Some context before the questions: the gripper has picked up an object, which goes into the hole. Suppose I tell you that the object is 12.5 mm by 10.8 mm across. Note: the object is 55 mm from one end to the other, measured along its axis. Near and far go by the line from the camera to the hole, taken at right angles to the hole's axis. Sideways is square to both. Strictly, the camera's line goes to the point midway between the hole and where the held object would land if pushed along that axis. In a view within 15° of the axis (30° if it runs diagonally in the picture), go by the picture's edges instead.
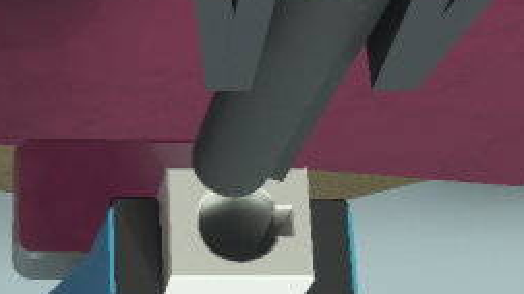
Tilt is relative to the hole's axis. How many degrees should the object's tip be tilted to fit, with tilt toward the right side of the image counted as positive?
2°

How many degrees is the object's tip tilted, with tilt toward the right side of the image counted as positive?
-2°

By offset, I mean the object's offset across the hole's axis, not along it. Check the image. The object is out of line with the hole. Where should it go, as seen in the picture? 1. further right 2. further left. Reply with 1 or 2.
1

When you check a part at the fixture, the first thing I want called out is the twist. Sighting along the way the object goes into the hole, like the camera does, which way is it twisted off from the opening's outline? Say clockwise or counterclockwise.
clockwise

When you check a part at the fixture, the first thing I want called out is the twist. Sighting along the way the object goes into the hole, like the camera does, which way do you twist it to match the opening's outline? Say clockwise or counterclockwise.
counterclockwise

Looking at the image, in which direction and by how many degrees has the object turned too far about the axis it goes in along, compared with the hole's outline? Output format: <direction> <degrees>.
clockwise 15
